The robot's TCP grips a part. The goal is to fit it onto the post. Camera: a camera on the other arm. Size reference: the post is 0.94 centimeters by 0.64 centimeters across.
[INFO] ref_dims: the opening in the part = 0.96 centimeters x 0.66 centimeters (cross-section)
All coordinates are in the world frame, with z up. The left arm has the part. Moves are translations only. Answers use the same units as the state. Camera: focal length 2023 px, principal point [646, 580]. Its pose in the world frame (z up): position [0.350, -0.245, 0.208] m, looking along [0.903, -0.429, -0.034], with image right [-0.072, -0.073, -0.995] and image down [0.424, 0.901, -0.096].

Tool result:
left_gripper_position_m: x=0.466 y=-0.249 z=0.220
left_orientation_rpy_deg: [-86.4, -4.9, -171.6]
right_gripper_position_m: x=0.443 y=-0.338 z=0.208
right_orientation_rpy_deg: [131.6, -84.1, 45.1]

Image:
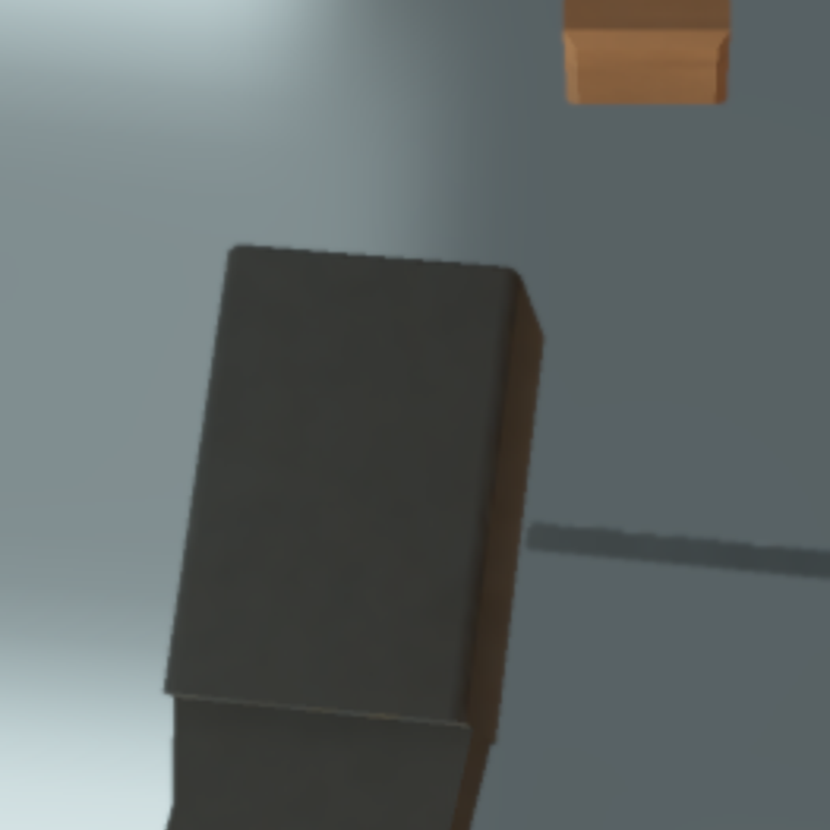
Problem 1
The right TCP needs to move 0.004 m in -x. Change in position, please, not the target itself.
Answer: x=-0.004 y=0.000 z=0.000
